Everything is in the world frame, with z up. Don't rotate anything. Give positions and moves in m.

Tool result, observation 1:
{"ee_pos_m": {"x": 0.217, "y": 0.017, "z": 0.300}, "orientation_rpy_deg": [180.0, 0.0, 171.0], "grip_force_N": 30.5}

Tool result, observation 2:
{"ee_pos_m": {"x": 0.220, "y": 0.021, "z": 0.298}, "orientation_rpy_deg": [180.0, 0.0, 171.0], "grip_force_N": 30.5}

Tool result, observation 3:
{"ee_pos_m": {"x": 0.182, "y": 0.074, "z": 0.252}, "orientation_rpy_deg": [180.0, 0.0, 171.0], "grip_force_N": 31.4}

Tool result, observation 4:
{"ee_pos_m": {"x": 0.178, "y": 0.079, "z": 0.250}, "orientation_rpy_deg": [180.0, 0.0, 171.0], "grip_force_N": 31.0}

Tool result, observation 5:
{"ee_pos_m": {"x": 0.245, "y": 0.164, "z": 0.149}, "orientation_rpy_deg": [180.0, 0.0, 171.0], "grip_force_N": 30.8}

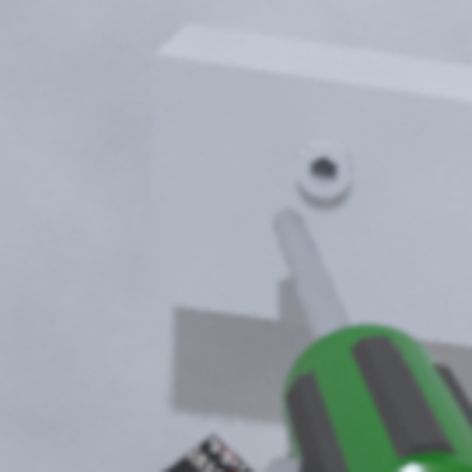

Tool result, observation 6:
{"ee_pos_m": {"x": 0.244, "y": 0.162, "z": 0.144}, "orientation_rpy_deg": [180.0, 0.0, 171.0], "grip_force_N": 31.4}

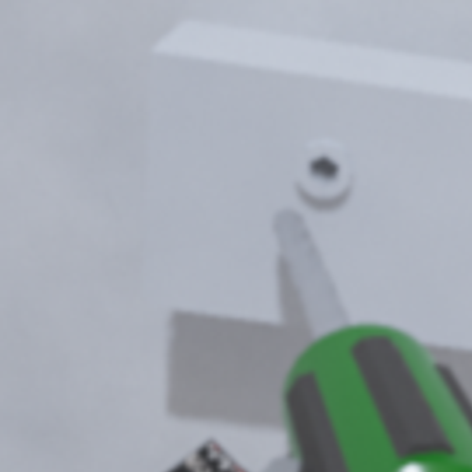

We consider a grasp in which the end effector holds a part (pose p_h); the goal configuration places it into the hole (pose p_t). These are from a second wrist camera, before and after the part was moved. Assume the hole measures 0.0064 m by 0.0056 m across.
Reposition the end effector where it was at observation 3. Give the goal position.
{"x": 0.182, "y": 0.074, "z": 0.252}
